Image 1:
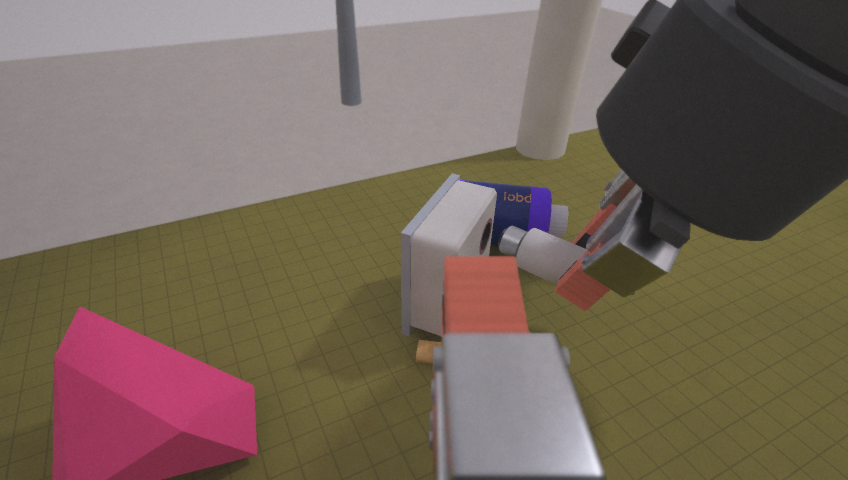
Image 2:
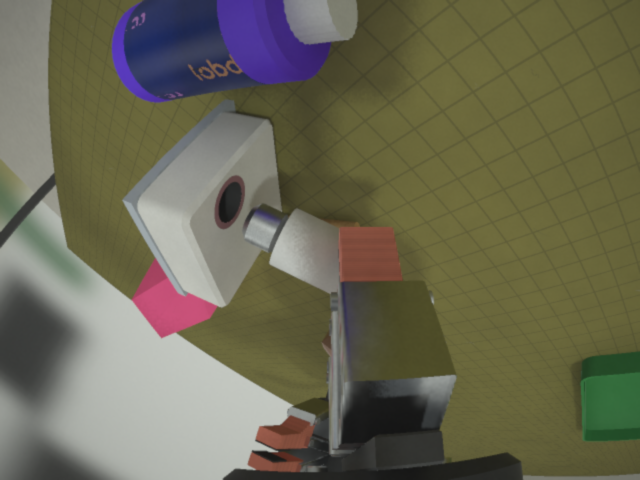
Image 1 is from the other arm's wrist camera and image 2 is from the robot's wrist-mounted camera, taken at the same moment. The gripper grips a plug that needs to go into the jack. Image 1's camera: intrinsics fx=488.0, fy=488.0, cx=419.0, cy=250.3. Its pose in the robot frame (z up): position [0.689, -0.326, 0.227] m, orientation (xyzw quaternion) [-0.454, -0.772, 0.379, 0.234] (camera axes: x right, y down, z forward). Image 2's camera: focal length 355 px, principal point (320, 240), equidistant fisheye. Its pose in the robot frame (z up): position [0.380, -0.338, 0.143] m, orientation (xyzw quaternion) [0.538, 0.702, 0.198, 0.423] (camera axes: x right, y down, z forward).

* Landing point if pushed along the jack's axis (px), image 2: (226, 212)

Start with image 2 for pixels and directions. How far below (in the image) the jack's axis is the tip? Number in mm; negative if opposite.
4

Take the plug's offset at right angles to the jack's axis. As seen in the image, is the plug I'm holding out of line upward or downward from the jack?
downward
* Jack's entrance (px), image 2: (230, 202)
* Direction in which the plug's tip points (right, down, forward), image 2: [-0.90, -0.43, 0.03]
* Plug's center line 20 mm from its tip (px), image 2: (298, 243)
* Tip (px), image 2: (249, 219)
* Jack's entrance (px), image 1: (485, 236)
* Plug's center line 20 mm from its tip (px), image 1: (536, 252)
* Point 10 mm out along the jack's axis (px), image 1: (503, 241)
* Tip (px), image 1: (503, 237)

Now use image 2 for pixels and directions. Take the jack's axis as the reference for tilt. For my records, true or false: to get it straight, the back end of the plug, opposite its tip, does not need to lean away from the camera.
True

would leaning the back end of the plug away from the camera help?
no
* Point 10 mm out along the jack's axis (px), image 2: (253, 209)
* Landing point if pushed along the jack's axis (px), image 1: (485, 232)

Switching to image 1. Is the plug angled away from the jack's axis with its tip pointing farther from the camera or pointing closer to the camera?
Farther

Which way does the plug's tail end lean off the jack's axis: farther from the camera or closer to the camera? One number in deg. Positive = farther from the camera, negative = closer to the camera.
-11
